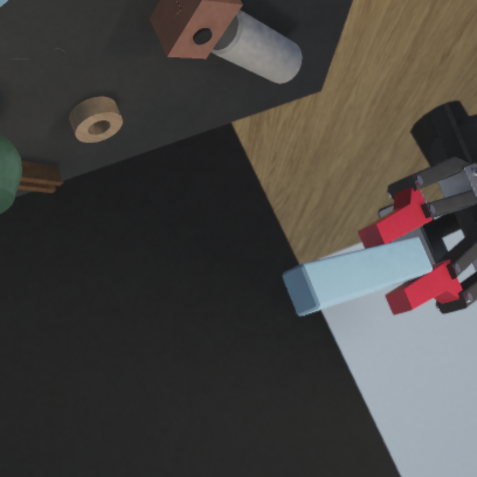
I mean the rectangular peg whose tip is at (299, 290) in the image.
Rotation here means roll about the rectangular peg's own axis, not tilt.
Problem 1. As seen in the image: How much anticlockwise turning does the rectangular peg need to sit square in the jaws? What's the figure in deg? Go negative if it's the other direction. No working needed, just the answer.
-5
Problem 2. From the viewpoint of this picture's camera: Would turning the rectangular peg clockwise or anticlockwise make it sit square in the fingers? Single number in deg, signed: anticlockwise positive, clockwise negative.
-5
